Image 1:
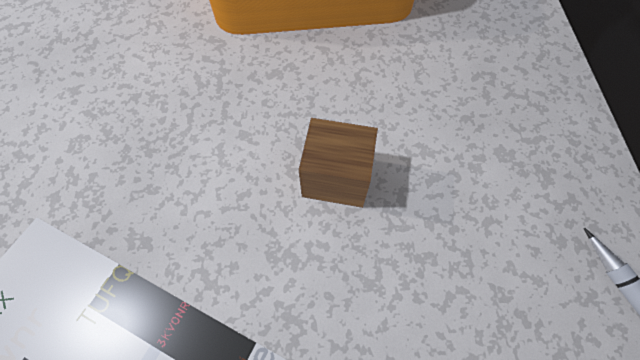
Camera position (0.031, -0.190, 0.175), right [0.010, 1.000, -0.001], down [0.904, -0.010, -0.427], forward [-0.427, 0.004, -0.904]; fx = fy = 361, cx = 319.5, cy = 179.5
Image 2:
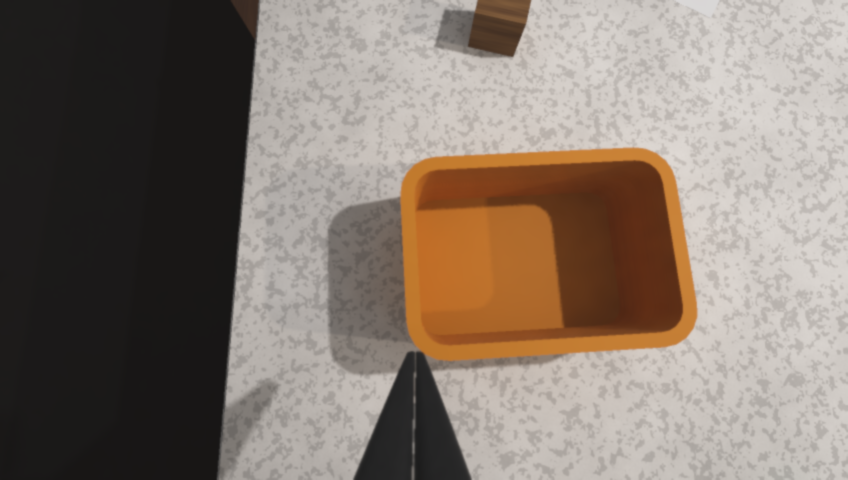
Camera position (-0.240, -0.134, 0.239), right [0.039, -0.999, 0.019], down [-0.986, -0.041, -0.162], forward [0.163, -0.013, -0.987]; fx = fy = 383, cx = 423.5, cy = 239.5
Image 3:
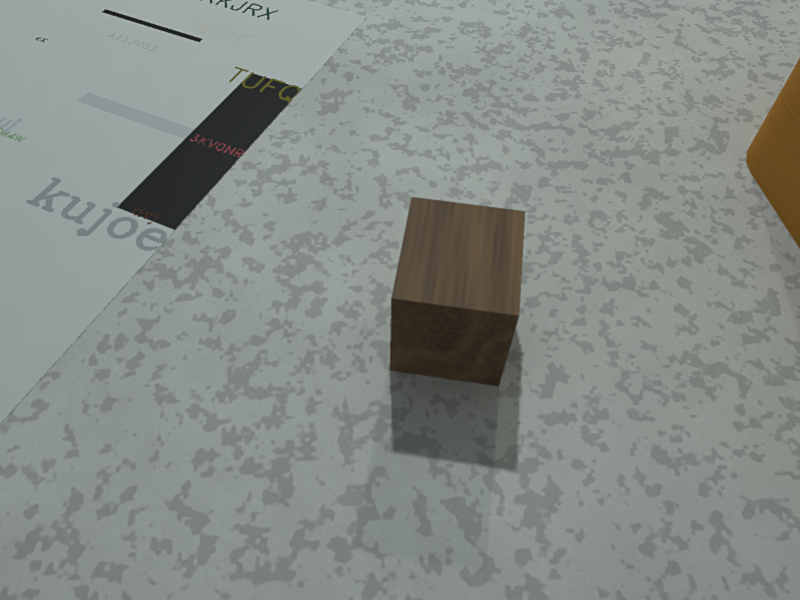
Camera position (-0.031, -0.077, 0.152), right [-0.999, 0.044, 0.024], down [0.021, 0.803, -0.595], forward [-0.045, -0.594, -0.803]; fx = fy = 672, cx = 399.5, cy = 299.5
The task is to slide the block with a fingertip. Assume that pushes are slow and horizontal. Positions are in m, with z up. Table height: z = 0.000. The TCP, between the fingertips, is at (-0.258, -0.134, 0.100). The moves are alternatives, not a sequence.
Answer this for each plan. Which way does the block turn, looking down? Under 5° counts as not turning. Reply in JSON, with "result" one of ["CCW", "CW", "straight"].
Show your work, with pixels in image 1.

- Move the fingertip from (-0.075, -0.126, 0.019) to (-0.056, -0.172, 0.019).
Center of mass: (337, 164)
Path: (441, 122) to (354, 155)
The line of the push goes through the center of mass.
The fingertip meets that side 34° from head-on, so it slides along it, and the force ends up right of the center of mass.
That turns it counterclockwise.
Answer: {"result": "CCW"}

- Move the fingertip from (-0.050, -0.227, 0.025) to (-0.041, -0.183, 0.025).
Center of mass: (337, 164)
Path: (239, 162) to (333, 177)
Looking along the push, its line passes 0.012 m right of the center of mass.
Pushing on the right turns it counterclockwise.
Answer: {"result": "CCW"}

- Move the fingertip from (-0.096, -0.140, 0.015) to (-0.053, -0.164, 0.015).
Center of mass: (337, 164)
Path: (407, 94) to (369, 163)
Looking along the push, its line passes 0.013 m left of the center of mass.
Pushing on the left turns it clockwise.
Answer: {"result": "CW"}

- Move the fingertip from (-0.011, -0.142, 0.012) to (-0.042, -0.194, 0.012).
Center of mass: (337, 164)
Path: (422, 249) to (310, 187)
Looking along the push, its line passes 0.016 m left of the center of mass.
Pushing on the left turns it clockwise.
Answer: {"result": "CW"}

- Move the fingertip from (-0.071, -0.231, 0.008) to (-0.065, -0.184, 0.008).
Center of mass: (337, 164)
Path: (242, 141) to (329, 151)
Looking along the push, its line passes 0.012 m left of the center of mass.
Pushing on the left turns it clockwise.
Answer: {"result": "CW"}

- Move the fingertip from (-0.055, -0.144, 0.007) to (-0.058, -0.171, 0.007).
Center of mass: (337, 164)
Path: (406, 168) to (354, 162)
Looking along the push, its line passes 0.007 m right of the center of mass.
Pushing on the right turns it counterclockwise.
Answer: {"result": "CCW"}
